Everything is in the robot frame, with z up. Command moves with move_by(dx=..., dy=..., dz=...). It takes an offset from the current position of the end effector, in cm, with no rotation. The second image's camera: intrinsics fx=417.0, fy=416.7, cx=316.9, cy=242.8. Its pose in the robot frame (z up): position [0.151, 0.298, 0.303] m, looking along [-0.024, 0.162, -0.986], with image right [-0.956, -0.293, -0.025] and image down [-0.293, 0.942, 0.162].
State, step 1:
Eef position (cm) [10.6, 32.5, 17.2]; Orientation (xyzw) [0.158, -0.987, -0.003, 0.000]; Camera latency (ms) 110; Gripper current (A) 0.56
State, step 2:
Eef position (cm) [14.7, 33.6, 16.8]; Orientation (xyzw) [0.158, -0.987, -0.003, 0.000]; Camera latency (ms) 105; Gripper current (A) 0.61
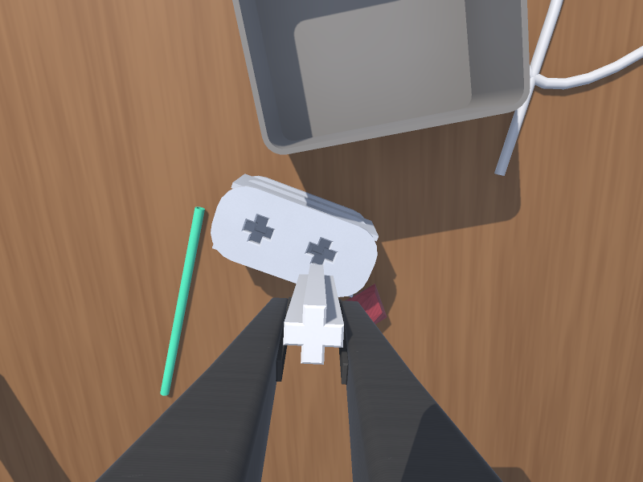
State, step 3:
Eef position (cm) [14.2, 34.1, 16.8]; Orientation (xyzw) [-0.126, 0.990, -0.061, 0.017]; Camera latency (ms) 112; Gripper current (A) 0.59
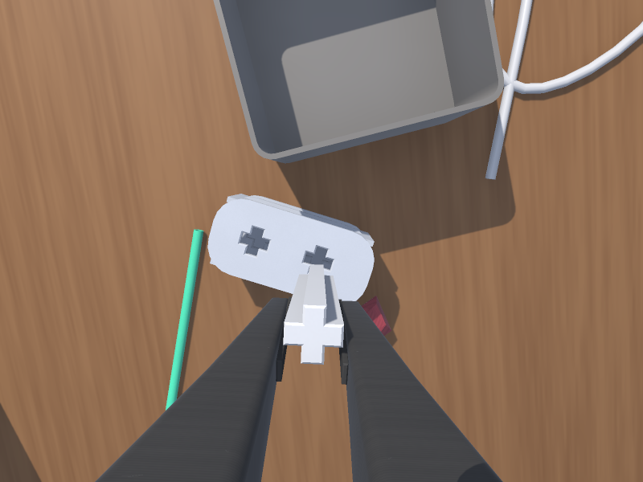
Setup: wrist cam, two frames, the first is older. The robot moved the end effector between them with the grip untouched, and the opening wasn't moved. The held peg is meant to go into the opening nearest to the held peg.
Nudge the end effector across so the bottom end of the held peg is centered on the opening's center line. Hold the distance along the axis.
move_by(dx=0.0, dy=0.0, dz=0.0)
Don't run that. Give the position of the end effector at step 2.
[14.7, 33.6, 16.8]
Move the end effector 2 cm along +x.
move_by(dx=2.0, dy=0.0, dz=0.0)
